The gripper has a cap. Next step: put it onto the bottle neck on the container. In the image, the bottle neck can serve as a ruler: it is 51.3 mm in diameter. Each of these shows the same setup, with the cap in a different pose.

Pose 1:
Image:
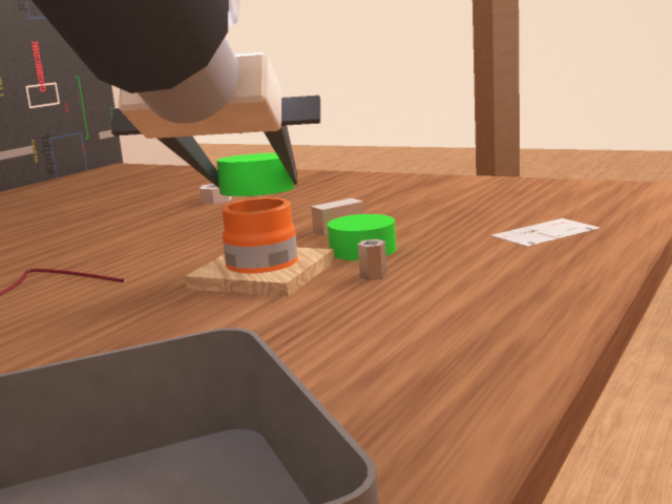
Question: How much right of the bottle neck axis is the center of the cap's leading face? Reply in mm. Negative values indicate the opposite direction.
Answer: +2
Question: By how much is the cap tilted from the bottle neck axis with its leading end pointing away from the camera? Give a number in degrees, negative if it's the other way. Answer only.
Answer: -3
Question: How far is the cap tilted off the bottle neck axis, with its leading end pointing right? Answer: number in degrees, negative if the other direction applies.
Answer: -1
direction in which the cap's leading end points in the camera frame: [0.07, 0.97, 0.22]

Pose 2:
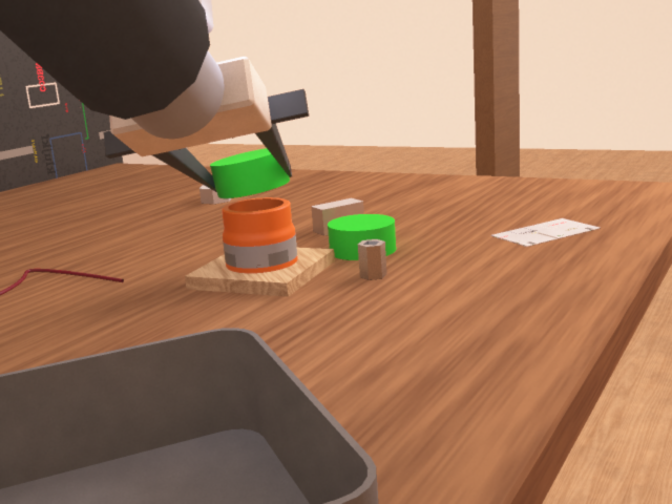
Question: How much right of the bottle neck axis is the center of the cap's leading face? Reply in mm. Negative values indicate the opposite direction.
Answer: 0
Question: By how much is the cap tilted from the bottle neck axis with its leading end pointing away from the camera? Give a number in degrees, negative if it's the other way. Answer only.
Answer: -2
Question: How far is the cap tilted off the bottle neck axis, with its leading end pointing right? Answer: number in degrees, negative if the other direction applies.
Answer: +8
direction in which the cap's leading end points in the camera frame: [0.21, 0.94, 0.26]

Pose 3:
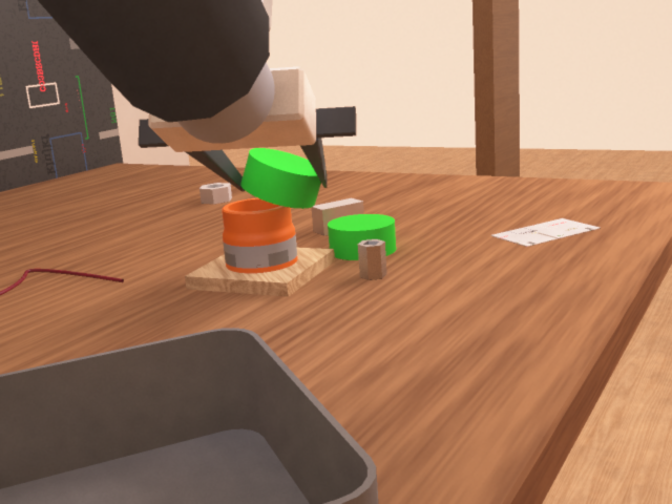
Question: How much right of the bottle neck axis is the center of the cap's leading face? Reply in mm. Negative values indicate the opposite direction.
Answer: +17
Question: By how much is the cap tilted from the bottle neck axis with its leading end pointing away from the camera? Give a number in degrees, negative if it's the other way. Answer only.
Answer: +6
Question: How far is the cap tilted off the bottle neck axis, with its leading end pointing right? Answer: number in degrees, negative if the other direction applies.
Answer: -20
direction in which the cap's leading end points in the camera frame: [-0.28, 0.90, 0.32]

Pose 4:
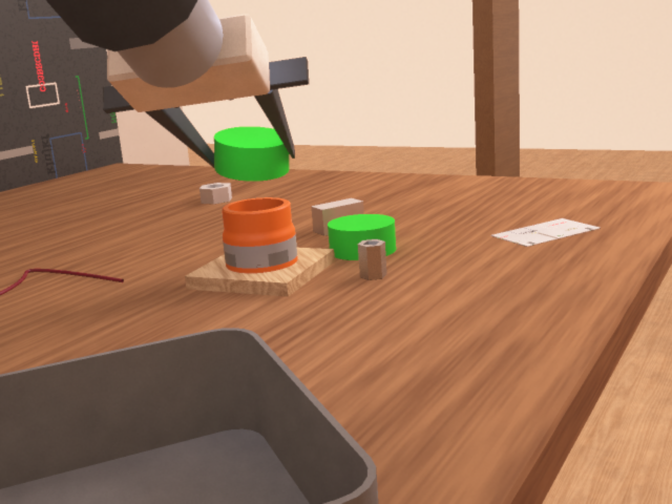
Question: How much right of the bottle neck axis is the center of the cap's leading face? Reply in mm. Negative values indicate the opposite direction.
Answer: 0
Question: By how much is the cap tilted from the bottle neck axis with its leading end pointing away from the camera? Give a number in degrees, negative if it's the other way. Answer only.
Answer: +9
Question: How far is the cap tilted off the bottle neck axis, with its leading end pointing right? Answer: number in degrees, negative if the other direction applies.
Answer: -6
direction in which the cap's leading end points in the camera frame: [-0.05, 0.91, 0.42]

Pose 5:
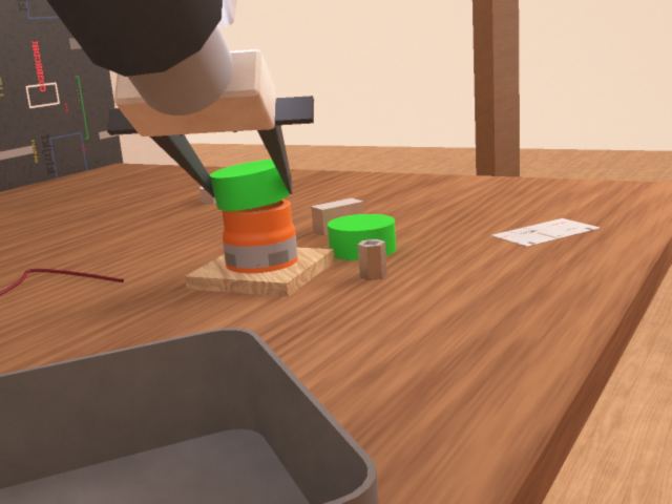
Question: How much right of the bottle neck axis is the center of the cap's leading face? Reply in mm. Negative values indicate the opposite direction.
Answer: -1
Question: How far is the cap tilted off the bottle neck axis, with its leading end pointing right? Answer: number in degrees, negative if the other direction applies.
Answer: +6
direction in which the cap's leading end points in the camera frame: [0.17, 0.94, 0.28]

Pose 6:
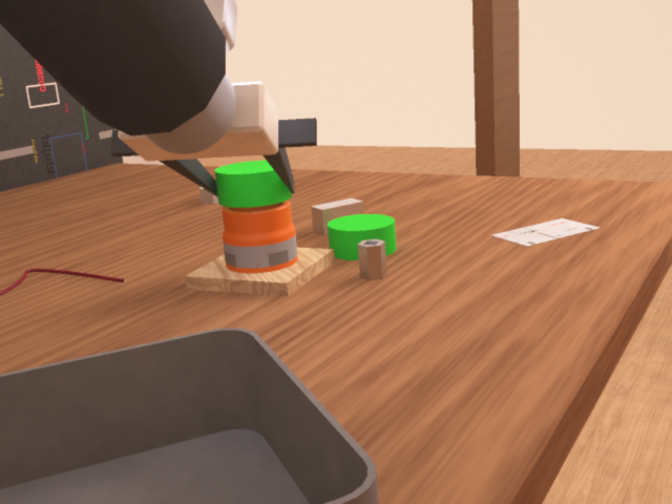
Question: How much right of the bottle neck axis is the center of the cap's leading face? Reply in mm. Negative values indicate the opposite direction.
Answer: 0
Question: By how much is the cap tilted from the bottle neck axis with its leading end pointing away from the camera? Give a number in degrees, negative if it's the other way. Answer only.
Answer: 0
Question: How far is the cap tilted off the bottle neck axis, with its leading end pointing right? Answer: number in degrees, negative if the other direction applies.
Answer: 0
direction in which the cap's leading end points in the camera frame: [0.07, 0.96, 0.28]

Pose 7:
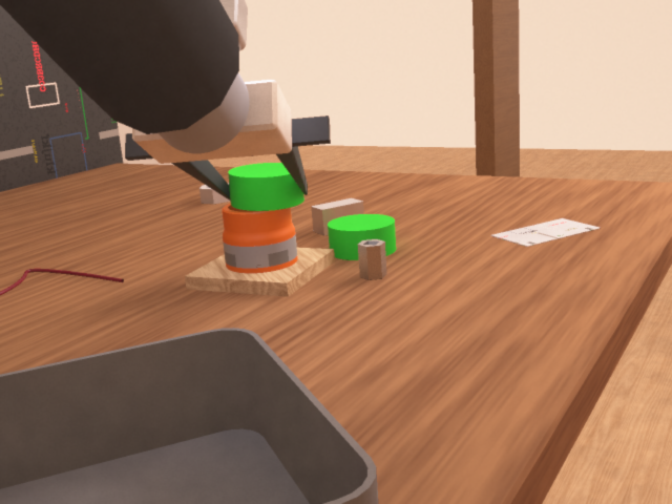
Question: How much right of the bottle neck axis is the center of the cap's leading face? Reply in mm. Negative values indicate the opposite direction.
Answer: +9
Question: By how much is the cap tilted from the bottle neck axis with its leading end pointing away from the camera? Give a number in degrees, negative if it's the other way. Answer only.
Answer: +1
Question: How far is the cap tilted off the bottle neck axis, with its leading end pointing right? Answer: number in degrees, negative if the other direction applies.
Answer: -2
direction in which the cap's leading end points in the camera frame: [0.04, 0.95, 0.30]

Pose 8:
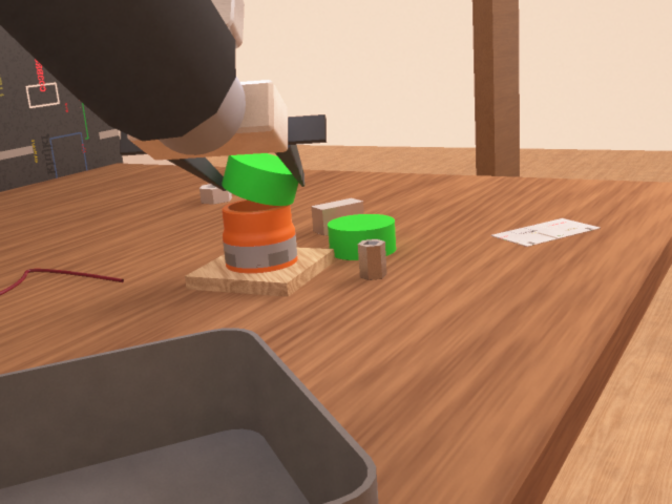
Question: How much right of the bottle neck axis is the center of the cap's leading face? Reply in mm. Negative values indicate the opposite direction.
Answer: +2
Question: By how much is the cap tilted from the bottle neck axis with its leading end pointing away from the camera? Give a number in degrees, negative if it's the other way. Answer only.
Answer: +5
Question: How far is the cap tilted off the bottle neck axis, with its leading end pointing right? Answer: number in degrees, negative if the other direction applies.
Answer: -19
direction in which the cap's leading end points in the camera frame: [-0.26, 0.91, 0.31]
